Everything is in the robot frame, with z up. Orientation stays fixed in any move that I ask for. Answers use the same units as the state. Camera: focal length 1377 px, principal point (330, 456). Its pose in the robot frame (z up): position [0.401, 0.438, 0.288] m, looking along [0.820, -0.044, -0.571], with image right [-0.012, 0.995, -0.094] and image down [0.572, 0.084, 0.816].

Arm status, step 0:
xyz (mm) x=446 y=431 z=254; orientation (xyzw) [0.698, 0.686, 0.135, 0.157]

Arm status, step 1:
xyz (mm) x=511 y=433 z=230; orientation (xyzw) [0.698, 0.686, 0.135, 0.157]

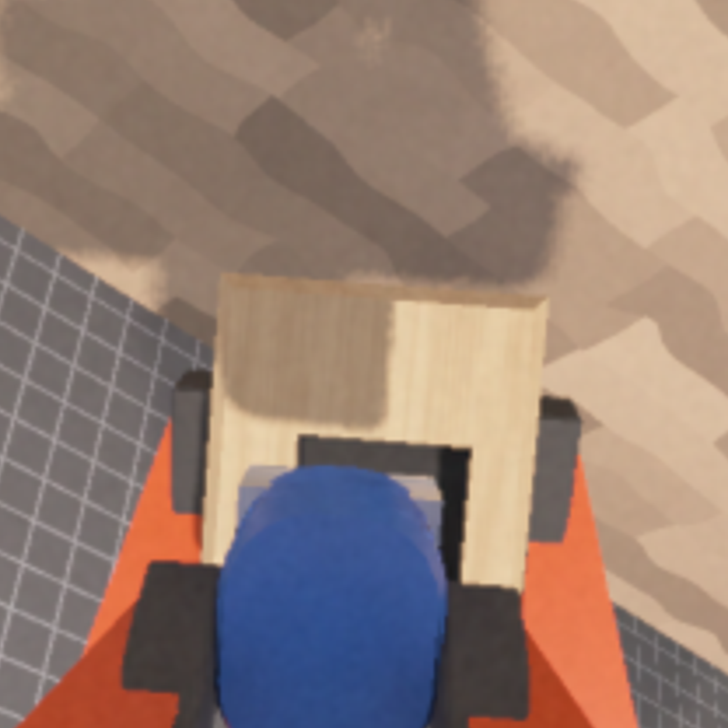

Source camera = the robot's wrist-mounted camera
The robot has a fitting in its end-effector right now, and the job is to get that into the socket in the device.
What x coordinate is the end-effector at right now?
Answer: 511 mm
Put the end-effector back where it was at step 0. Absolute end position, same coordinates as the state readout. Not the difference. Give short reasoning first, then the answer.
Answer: Now at x=511 y=433 z=230
Move by x=-65 y=-2 z=24
x: 511 - 65 = 446
y: 433 - 2 = 431
z: 230 + 24 = 254
Answer: x=446 y=431 z=254
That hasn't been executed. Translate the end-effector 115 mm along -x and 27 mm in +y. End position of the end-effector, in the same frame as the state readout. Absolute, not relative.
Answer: x=396 y=460 z=230
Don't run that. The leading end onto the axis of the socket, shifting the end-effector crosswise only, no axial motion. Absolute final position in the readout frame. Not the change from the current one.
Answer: x=511 y=437 z=230
